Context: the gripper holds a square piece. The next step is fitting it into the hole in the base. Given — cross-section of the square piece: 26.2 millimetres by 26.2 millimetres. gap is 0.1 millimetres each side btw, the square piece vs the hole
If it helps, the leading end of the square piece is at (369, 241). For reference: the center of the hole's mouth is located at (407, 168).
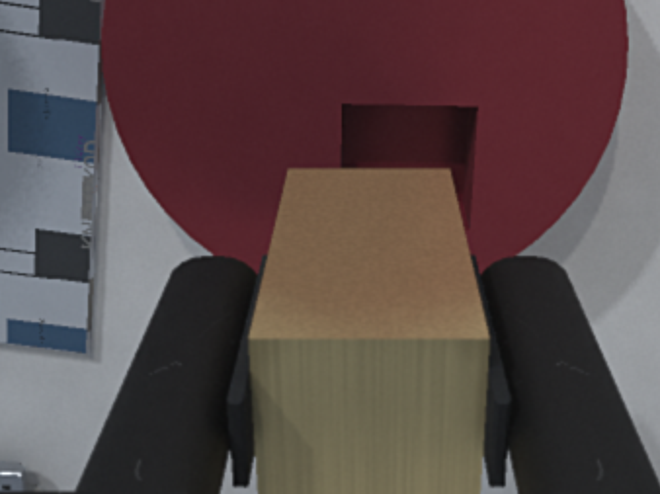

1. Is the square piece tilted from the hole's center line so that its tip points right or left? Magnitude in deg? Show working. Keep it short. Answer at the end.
Tip at (369, 241)
50 mm back along its center line: (369, 428)
If it were straight, that would be at (369, 428)
The difference has a component of 0.0 px right
At about 8.63 px/mm, that's 0.0 / 8.63 = 0.0 mm
Its tail end leans asin(0.0 / 50) = 0° that way
So: 0 degrees
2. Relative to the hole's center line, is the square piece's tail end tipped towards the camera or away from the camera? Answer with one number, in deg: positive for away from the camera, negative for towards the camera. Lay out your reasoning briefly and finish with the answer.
If it were straight, the square piece would be seen about 26° from end-on
It's seen about 26° from end-on
Its tail end leans 26 - 26 = 0°
So: 0
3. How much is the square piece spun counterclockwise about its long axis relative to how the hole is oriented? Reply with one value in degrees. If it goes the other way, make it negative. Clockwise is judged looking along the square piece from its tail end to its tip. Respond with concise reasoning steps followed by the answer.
Across its tip, its midline runs from (290, 241) to (447, 241)
Matched to the hole, that would run from (290, 240) to (447, 242)
So it's rolled about 1° counterclockwise
So: 1
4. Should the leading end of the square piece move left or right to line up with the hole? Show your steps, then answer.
Tip at (369, 241), hole at (407, 168)
Gap along the axis ≈ 30.4 mm
Pushed straight in, it lands at (369, 175)
Its miss has a component of 38.8 px left
Scale that way ≈ 5.02 px/mm
Offset = 38.8 / 5.02 = 7.7 mm
So: right
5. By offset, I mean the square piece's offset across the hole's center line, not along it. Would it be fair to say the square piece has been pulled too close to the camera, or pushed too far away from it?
pushed
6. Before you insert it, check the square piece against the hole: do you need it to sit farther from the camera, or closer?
Closer
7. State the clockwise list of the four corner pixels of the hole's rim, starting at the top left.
(341, 103), (478, 106), (469, 230), (340, 228)
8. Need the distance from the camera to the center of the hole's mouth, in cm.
17.8 cm
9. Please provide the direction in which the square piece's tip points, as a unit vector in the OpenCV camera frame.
[0.00, -0.37, 0.93]
